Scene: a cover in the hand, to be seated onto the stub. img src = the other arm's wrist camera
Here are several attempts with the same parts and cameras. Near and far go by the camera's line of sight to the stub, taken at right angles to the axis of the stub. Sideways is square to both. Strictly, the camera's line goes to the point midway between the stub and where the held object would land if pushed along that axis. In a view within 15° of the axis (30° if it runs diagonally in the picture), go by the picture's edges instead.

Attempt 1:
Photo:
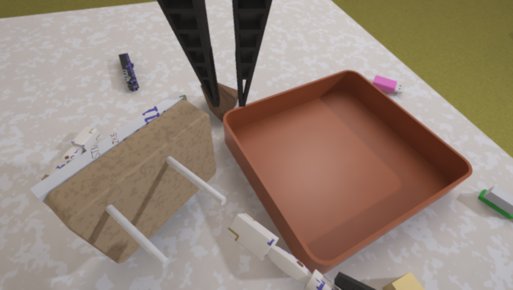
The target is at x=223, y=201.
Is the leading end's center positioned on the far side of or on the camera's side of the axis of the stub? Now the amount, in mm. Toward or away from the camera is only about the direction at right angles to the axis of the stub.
0.6 mm to the camera's side

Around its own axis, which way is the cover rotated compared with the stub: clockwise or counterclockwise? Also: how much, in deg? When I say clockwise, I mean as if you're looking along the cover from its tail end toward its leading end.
32° counterclockwise

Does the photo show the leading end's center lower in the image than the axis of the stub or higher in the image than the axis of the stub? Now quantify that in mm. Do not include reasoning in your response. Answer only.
4.3 mm lower

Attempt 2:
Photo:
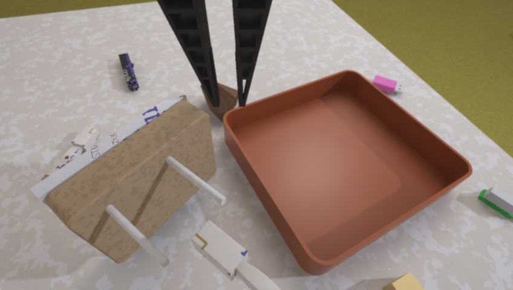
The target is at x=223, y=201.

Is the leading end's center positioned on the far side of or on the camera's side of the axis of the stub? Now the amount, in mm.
17.0 mm to the camera's side

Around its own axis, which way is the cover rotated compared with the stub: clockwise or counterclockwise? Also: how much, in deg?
0°

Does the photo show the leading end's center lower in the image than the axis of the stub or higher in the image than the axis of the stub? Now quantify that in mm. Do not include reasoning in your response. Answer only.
16.9 mm lower

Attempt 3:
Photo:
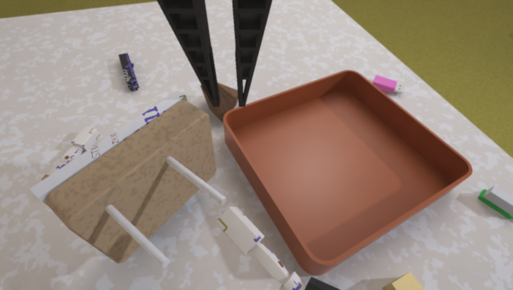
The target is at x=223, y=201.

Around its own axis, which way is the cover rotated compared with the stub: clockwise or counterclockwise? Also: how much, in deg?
28° counterclockwise

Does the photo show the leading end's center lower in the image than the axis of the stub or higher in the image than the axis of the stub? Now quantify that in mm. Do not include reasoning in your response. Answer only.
4.0 mm lower

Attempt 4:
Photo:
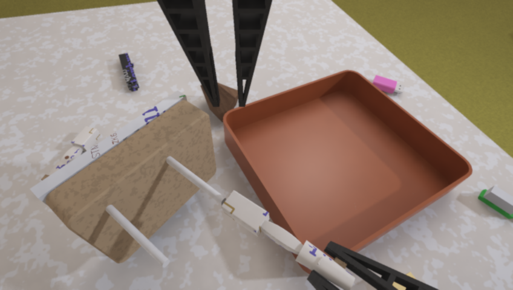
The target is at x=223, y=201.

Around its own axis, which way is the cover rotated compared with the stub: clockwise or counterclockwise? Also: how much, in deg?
10° counterclockwise

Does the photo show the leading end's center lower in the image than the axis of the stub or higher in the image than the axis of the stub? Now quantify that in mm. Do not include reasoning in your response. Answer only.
1.4 mm higher

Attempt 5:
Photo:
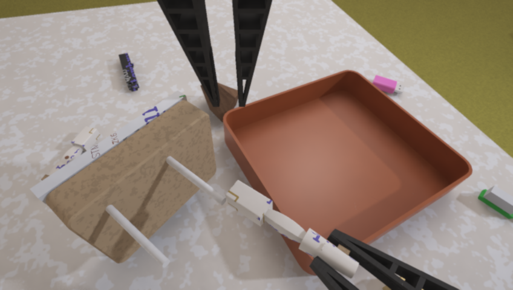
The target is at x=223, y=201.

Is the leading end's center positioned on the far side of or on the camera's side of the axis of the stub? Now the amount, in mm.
0.2 mm to the far side

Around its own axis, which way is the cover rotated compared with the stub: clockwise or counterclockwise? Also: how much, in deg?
5° counterclockwise

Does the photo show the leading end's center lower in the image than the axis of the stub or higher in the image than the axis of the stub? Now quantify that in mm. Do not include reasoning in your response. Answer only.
6.3 mm higher

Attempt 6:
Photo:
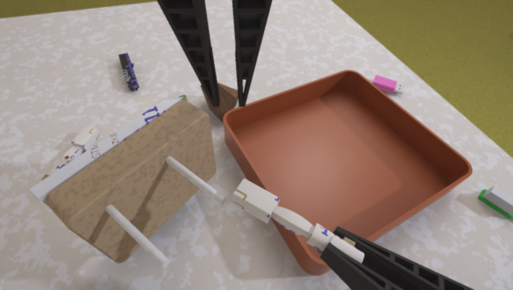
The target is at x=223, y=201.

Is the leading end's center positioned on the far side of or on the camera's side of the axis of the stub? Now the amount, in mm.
0.7 mm to the far side

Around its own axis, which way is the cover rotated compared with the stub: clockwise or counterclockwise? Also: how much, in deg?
1° counterclockwise

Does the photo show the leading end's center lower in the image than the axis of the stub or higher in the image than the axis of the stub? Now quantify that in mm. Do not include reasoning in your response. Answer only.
8.4 mm higher

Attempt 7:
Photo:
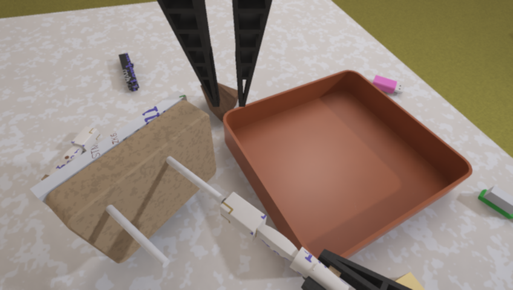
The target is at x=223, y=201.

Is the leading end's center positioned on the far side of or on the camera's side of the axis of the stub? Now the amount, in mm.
0.0 mm

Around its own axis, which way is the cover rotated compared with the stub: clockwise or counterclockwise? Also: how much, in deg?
0°

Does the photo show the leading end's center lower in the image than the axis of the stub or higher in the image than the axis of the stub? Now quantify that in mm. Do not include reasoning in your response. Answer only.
0.0 mm
